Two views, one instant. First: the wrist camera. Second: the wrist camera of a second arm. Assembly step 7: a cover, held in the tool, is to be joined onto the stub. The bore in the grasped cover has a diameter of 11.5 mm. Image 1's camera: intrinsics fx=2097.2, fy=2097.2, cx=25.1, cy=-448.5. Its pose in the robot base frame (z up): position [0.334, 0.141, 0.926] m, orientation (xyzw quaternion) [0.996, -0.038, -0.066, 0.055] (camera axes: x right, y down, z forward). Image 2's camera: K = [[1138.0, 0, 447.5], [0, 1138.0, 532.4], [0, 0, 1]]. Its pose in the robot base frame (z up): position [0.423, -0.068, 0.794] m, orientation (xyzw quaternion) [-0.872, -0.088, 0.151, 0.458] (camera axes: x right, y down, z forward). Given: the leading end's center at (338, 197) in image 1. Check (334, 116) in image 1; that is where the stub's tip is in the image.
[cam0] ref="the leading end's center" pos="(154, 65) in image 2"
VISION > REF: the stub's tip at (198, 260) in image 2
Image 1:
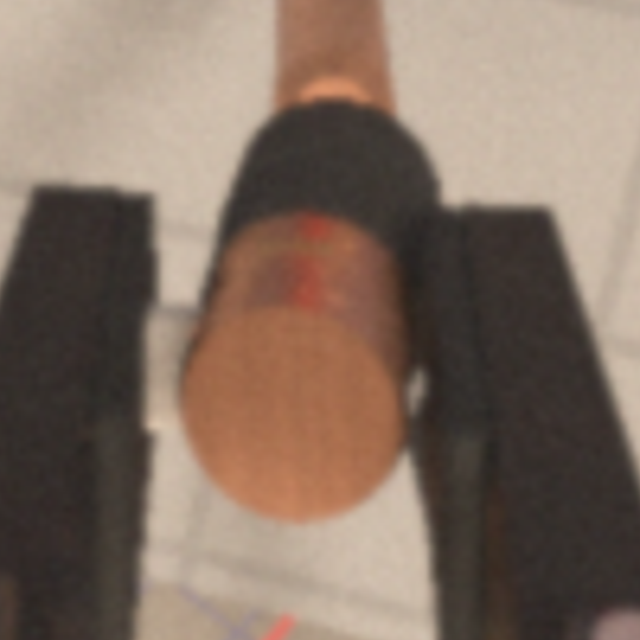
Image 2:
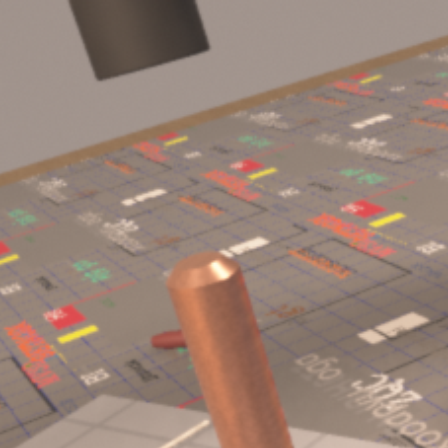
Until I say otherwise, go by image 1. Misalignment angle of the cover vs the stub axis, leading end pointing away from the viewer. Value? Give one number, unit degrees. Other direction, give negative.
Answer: 4.8

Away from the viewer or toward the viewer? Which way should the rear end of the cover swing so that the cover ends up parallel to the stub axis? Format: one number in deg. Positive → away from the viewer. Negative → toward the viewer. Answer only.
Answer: 4.8

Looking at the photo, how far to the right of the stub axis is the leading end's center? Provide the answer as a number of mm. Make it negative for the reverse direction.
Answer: 0

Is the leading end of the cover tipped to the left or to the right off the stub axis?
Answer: Right

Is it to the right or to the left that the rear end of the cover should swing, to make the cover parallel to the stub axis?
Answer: Right

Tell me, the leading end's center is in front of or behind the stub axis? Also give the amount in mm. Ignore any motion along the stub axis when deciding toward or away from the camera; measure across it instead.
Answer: In front, 4 mm

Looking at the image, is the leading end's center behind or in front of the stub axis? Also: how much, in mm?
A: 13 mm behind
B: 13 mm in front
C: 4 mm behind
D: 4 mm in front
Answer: D

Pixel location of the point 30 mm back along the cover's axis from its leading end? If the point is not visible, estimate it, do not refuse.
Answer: (302, 358)

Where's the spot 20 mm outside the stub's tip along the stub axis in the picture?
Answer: (338, 212)

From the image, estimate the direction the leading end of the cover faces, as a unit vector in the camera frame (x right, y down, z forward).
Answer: [0.22, -0.03, 0.97]

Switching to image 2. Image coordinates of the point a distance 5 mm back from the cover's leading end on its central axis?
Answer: (141, 26)

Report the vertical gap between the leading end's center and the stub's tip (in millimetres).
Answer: 26 mm

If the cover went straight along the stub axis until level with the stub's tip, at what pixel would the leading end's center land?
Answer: (211, 250)

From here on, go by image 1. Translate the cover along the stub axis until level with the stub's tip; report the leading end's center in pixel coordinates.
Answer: (332, 74)

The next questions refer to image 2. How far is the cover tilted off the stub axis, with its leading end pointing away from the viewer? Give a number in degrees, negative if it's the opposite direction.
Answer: -6.9

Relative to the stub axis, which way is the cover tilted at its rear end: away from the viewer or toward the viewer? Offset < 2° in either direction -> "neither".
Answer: Away

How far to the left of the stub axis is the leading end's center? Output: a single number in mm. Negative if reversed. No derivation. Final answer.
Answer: -2

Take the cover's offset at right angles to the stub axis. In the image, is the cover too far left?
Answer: No
